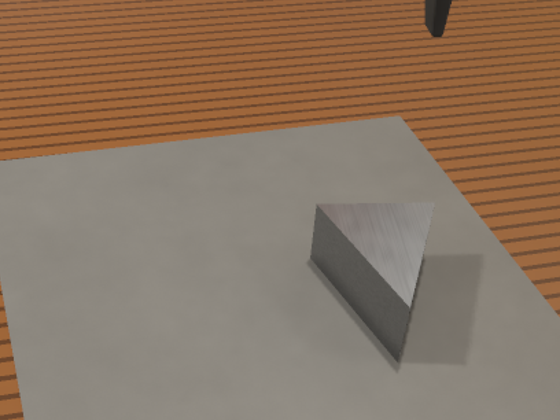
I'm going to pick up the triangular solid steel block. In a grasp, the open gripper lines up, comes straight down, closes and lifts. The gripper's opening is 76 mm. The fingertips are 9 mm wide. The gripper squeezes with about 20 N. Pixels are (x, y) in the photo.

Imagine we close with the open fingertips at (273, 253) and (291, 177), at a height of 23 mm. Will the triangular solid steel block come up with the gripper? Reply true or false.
false
